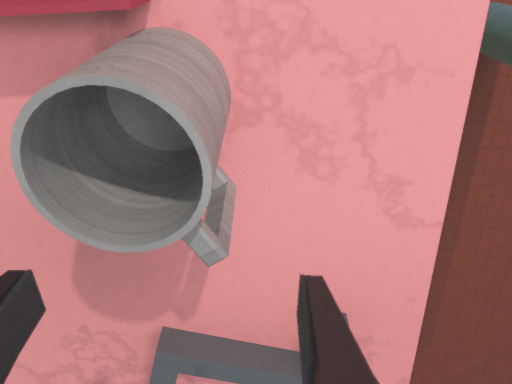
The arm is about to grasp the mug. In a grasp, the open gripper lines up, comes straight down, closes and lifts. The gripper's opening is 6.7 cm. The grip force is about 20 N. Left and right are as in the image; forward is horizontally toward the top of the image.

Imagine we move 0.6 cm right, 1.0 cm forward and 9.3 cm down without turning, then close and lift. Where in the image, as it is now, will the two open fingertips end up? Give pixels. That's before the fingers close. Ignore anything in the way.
[147, 123] and [298, 125]

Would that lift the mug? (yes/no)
yes

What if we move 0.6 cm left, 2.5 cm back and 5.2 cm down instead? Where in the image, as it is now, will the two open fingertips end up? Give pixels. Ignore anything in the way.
[104, 243] and [271, 246]

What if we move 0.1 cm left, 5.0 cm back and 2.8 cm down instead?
[107, 333] and [282, 336]
